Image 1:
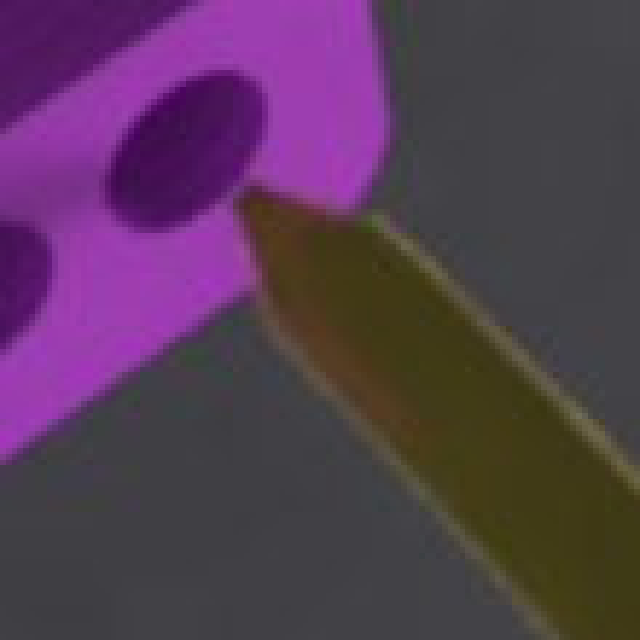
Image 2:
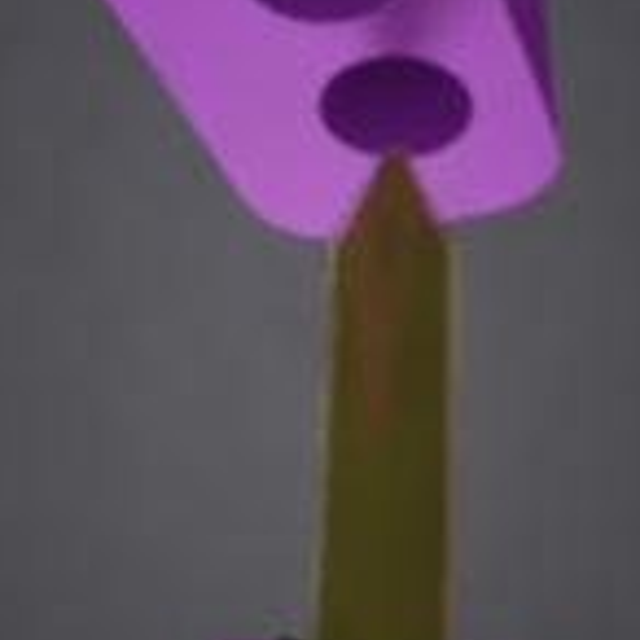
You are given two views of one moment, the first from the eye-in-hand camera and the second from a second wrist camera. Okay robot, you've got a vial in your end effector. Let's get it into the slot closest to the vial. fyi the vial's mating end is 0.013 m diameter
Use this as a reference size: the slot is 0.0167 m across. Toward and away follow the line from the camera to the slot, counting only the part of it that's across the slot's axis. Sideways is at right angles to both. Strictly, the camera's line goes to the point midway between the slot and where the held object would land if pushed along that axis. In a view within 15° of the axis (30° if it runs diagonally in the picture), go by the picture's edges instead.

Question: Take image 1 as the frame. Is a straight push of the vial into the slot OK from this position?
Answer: Yes. It's lined up and straight, so slide it straight in.
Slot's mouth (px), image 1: [187, 153]
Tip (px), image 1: [240, 191]
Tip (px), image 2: [394, 157]
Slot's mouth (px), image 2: [396, 109]
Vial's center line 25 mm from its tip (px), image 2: [390, 358]
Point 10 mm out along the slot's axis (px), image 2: [395, 181]
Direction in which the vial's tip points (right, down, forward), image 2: [0.10, -0.89, 0.45]
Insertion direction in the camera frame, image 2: [0.10, -0.89, 0.45]
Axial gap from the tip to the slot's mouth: 5.9 mm
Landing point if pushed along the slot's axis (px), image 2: [394, 116]
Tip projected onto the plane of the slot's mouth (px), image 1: [198, 150]
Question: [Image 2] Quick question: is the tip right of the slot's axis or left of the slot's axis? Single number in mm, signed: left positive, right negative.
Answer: 0.2
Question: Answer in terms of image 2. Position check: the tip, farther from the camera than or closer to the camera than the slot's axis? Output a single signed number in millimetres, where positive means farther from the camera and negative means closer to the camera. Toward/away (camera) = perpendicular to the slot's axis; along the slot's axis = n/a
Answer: 1.2
